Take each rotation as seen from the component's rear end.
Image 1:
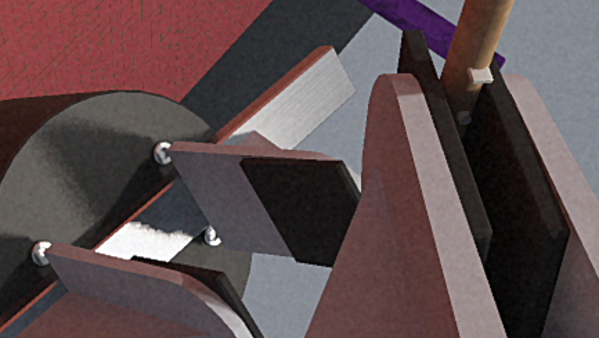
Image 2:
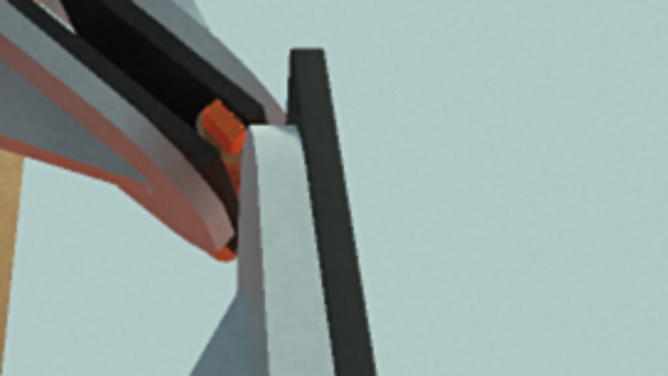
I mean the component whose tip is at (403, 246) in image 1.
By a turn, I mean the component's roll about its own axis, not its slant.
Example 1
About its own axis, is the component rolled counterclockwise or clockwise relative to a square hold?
Counterclockwise
